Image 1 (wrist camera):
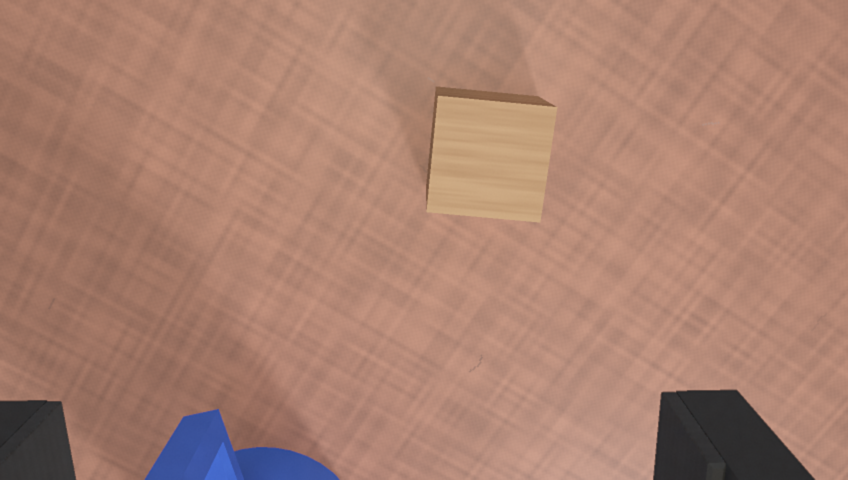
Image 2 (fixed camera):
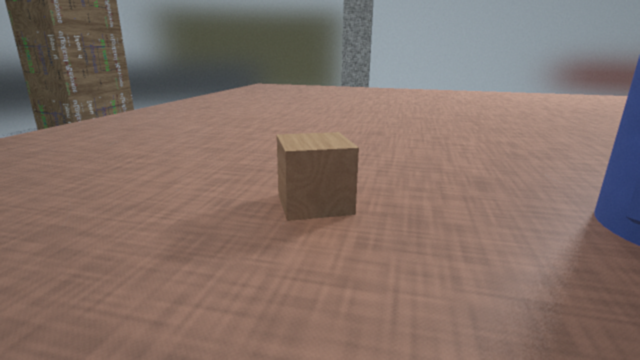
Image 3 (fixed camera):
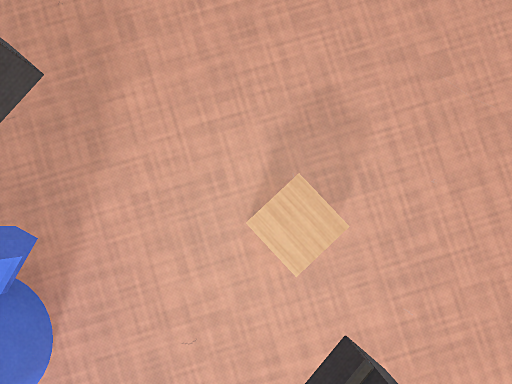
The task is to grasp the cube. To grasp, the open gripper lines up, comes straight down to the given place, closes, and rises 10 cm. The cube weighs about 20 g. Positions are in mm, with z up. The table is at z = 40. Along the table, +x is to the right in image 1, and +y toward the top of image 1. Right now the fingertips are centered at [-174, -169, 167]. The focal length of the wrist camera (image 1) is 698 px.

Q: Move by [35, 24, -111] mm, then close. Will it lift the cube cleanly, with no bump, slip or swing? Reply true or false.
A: true
